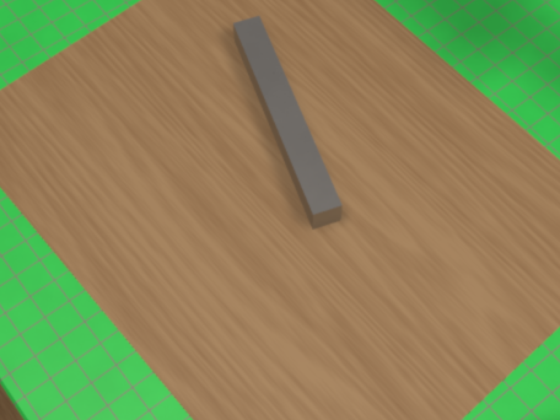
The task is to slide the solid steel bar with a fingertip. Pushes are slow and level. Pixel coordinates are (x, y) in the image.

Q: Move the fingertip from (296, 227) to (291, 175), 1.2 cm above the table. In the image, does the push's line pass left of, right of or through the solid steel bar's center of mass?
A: Through it

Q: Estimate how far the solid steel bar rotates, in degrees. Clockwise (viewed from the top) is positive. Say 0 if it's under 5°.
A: 0
